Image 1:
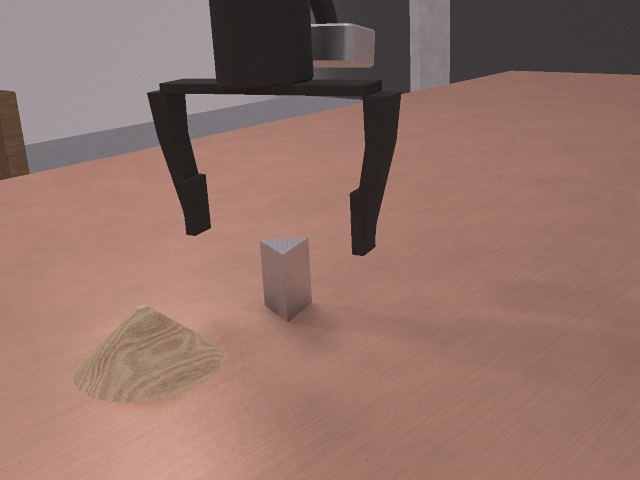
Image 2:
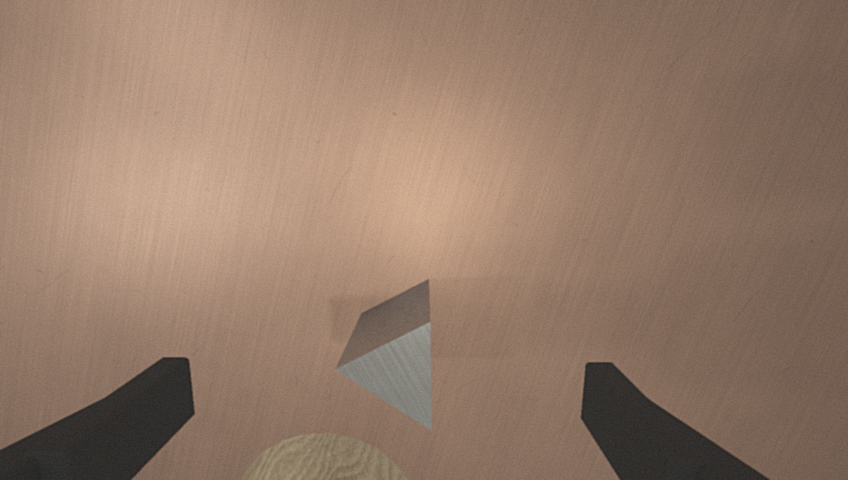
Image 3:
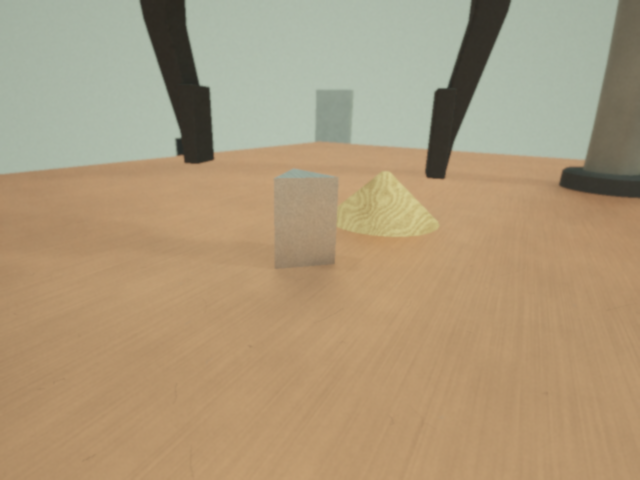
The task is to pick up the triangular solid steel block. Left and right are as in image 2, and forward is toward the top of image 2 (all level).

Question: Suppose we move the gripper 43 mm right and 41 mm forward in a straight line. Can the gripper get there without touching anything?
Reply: Yes.
